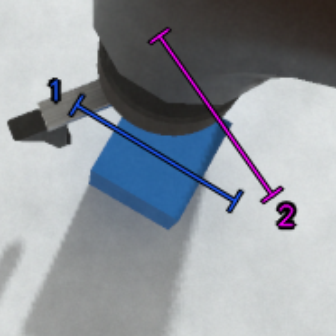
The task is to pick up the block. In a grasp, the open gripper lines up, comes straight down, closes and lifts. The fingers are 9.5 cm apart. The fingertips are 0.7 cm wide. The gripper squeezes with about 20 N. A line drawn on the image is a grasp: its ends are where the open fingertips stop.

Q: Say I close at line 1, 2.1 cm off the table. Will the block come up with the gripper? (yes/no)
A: yes
